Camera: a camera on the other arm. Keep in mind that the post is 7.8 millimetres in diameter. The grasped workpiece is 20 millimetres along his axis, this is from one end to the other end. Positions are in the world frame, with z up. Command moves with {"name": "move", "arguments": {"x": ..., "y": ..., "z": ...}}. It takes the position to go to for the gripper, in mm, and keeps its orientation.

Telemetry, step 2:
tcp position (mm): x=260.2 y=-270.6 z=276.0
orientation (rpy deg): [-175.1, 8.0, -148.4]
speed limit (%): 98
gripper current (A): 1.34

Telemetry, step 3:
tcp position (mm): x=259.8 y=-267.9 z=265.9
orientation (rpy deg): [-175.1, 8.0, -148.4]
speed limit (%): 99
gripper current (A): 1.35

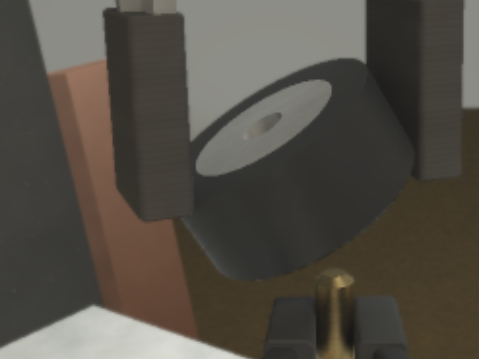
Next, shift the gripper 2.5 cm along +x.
{"name": "move", "arguments": {"x": 284.8, "y": -267.9, "z": 265.9}}

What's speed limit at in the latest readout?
99%

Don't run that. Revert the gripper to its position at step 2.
{"name": "move", "arguments": {"x": 260.2, "y": -270.6, "z": 276.0}}
